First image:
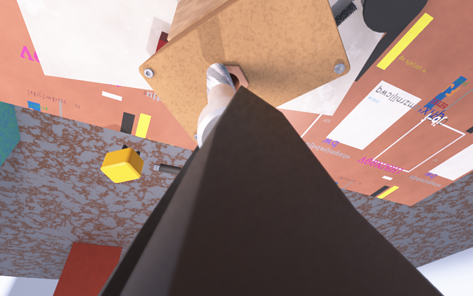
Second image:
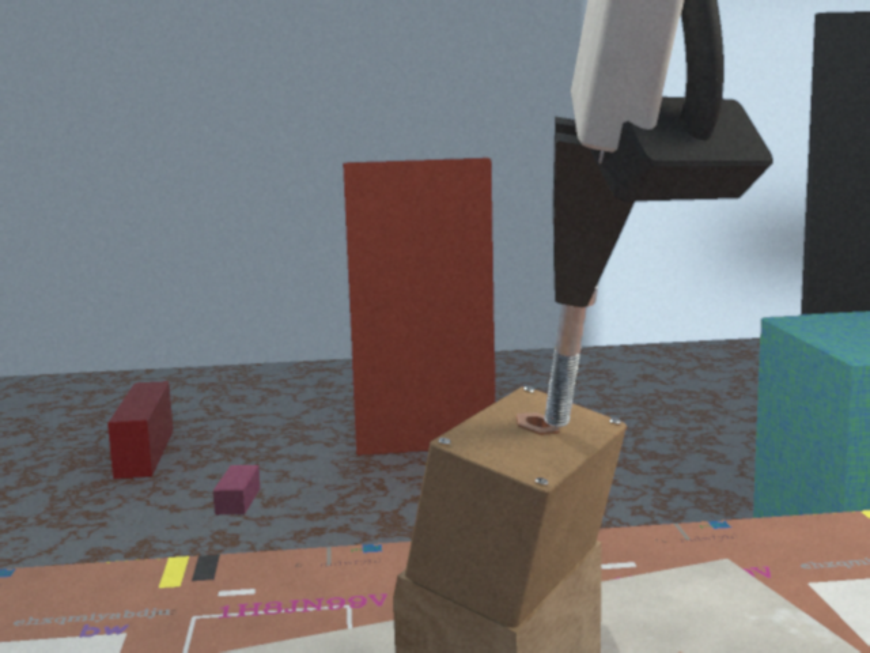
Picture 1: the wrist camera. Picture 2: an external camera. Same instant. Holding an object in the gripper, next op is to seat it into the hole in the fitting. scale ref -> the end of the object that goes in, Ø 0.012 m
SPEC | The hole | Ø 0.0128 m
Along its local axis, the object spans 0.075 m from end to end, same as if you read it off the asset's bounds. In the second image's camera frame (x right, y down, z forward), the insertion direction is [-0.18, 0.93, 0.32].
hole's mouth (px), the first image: [228, 84]
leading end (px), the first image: [217, 74]
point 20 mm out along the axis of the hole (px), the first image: [224, 99]
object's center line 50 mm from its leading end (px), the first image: [224, 107]
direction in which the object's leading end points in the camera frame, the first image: [-0.11, -0.49, 0.86]
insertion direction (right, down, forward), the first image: [0.07, -0.58, 0.81]
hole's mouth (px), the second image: [538, 421]
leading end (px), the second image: [556, 420]
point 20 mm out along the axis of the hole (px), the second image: [547, 383]
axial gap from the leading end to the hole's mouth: 3 mm
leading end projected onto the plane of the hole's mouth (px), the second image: [555, 427]
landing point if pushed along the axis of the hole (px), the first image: [218, 72]

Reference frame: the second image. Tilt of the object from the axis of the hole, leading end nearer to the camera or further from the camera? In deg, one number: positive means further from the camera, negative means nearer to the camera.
11.4

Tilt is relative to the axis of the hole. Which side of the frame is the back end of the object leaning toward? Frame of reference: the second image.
Left

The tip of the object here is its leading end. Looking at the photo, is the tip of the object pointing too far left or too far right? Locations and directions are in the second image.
It's pointing too far right.

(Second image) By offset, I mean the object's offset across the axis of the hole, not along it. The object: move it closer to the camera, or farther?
Farther

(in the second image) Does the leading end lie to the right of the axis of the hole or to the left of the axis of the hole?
right

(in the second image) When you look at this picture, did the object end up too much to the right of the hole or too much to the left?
right
